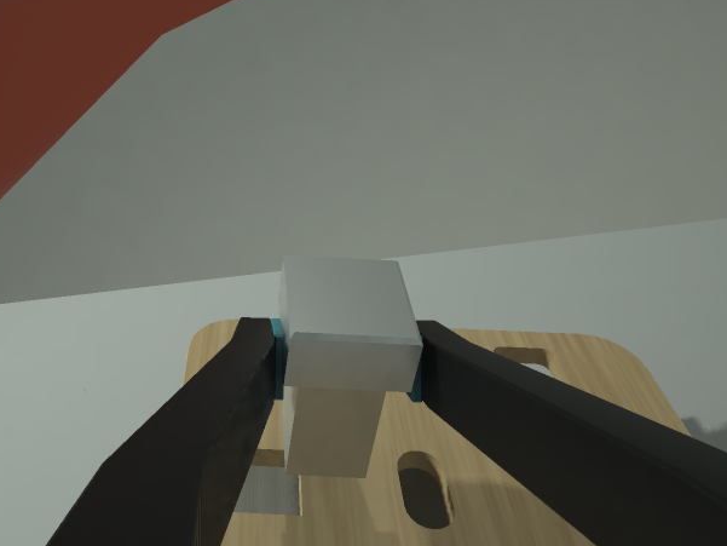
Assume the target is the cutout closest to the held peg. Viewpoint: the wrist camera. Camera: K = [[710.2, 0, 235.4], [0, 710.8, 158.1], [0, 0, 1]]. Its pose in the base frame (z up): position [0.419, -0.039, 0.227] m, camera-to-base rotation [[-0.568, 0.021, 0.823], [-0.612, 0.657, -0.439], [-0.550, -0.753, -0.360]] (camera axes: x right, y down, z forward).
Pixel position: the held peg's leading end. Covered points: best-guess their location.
(321, 444)
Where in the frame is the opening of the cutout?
(263, 479)
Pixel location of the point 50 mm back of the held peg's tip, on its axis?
(348, 295)
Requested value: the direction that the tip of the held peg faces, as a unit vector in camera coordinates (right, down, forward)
[-0.06, 0.86, 0.50]
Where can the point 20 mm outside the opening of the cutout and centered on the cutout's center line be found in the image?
(266, 425)
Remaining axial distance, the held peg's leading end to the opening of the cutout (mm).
13.8 mm
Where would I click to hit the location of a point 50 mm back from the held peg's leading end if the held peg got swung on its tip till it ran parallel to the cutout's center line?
(337, 287)
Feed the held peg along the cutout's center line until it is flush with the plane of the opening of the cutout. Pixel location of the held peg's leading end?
(317, 481)
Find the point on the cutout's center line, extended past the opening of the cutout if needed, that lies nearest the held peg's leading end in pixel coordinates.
(265, 443)
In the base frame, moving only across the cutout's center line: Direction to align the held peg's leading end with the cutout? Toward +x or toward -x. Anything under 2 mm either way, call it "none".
+x
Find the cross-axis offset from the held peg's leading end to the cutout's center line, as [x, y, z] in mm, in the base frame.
[8.2, 8.6, 8.2]
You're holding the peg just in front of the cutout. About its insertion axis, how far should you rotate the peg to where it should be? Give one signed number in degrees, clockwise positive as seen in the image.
+2°
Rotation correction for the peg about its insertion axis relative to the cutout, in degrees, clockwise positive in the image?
+2
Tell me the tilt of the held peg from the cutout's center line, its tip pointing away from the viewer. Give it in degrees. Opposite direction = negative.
+3
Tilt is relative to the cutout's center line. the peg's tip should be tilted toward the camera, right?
yes
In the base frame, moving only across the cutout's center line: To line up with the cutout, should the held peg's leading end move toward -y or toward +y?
+y
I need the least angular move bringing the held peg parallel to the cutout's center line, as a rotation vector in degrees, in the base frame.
[0, 3, 2]
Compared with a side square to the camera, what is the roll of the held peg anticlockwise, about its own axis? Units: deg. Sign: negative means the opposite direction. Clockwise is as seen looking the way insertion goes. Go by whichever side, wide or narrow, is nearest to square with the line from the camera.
+14
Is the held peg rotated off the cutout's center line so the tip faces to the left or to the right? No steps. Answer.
left
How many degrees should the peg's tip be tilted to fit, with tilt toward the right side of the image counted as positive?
3°
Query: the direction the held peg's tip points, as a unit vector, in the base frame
[0.47, 0.38, -0.80]
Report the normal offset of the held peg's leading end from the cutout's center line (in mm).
14.4 mm
